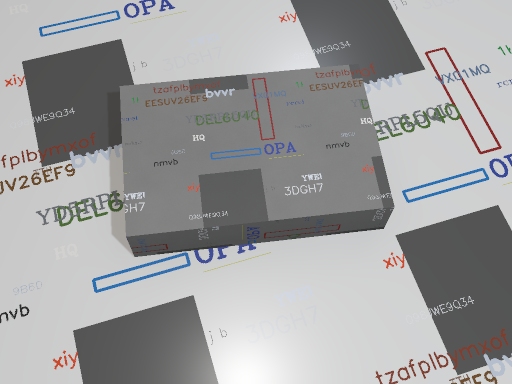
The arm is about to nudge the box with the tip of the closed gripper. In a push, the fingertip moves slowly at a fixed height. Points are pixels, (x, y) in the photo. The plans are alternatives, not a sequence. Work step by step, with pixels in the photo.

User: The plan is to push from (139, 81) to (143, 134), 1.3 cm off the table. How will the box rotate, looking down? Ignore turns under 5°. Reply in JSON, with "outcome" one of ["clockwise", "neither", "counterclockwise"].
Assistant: Center of mass: (250, 156)
Looking along the push, its line passes 7.8 cm right of the center of mass.
Pushing on the right turns it counterclockwise.
Answer: {"outcome": "counterclockwise"}

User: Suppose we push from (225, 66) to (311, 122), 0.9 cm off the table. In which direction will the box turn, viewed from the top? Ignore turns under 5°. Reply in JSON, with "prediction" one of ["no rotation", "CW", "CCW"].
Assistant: Center of mass: (250, 156)
Looking along the push, its line passes 5.8 cm left of the center of mass.
Pushing on the left turns it clockwise.
Answer: {"prediction": "CW"}

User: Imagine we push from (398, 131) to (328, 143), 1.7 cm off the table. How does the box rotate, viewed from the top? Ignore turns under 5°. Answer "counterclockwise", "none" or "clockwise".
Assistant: Center of mass: (250, 156)
Looking along the push, its line passes 0.1 cm right of the center of mass.
That leaves almost no lever to turn it.
Answer: none

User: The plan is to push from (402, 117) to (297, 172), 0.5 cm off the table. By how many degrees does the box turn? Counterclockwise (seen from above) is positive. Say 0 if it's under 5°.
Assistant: Center of mass: (250, 156)
Looking along the push, its line passes 2.3 cm left of the center of mass.
Pushing on the left turns it clockwise.
Answer: -9

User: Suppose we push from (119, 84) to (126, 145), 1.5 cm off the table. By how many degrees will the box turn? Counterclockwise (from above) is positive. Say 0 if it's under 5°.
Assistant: Center of mass: (250, 156)
Looking along the push, its line passes 8.9 cm right of the center of mass.
Pushing on the right turns it counterclockwise.
Answer: 15
